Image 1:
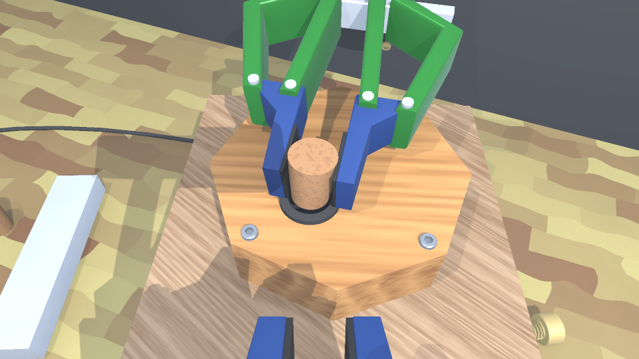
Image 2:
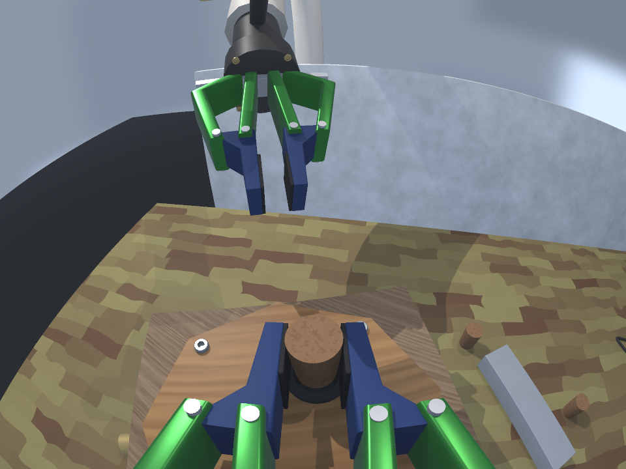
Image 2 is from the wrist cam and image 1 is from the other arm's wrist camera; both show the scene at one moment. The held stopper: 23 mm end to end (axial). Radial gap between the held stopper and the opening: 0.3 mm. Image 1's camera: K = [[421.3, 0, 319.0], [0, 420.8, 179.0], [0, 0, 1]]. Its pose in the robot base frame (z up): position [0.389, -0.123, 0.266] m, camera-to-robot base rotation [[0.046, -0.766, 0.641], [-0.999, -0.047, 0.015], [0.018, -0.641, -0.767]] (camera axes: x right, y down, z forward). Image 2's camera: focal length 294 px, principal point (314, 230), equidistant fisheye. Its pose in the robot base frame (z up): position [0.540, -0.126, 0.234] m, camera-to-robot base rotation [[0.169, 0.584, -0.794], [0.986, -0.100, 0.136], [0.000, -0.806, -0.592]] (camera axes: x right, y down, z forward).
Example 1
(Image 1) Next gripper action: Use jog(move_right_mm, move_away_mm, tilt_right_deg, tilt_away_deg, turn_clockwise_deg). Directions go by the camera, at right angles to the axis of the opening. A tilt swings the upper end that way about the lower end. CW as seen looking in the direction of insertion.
jog(-0.2, 0.1, -2, 1, 0)

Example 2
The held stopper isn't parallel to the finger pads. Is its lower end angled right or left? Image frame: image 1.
left
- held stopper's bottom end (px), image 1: (310, 194)
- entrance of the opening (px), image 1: (310, 195)
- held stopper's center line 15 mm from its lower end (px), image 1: (312, 169)
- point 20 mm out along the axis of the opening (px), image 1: (310, 162)
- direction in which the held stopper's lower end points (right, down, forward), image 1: [-0.06, 0.63, 0.77]
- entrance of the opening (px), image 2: (316, 371)
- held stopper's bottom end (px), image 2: (316, 369)
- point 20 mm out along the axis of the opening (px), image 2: (317, 344)
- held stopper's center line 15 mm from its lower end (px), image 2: (314, 350)
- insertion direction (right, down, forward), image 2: [0.00, 0.81, 0.59]
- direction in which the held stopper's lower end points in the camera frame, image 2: [0.04, 0.81, 0.59]
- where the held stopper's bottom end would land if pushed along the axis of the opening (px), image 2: (316, 371)
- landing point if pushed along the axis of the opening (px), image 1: (310, 196)

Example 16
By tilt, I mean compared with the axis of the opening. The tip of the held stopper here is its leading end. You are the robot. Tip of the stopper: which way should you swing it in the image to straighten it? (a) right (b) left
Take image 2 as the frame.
b

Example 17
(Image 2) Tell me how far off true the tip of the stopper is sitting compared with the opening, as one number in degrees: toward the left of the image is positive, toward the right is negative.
-2°
